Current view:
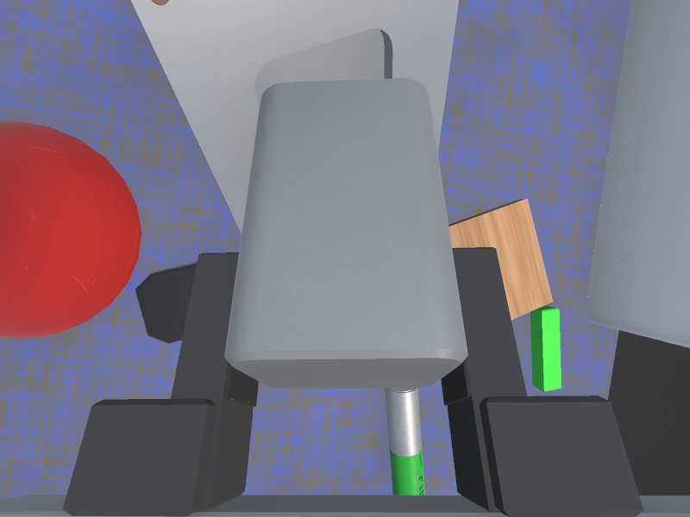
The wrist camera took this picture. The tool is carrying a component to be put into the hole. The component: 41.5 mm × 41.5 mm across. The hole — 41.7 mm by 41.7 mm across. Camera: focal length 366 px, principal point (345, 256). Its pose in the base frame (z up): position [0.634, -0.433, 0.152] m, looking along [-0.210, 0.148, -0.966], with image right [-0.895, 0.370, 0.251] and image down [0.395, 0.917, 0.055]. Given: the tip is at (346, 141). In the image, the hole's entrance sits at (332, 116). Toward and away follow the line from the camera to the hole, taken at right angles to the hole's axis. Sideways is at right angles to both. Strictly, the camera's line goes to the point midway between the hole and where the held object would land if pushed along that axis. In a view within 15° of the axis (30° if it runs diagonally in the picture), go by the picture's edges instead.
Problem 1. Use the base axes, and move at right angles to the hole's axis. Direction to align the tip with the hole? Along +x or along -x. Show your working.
Move right ≈ 2.0 mm, along [-0.86, -0.36, 0.36]
Move farther from the camera ≈ 1.2 mm, along [-0.51, 0.61, -0.61]
x: 2.0 × -0.86 + 1.2 × -0.51 = -2.3 mm
Answer: -x
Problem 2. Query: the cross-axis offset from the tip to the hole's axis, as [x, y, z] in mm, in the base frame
[-2.3, 0.0, 0.0]
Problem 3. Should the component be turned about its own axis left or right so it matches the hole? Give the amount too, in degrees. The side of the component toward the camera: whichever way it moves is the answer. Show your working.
Across its tip, its midline runs from (277, 143) to (416, 139)
Matched to the hole, that would run from (277, 143) to (416, 139)
So it's rolled about 0°
Answer: 0 deg
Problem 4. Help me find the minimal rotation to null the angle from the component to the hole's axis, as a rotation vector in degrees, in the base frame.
[12, -19, 19]
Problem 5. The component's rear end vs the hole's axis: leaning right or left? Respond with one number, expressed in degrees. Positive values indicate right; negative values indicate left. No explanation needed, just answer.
-29
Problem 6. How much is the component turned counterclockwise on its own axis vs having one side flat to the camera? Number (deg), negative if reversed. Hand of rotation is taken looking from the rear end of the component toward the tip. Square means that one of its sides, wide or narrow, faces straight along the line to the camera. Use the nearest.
+2
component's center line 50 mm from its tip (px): (347, 312)
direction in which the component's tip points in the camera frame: [0.00, -0.90, 0.44]
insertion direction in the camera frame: [-0.44, -0.69, 0.58]
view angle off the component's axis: 46 deg
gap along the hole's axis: 13.8 mm
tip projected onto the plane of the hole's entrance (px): (326, 118)
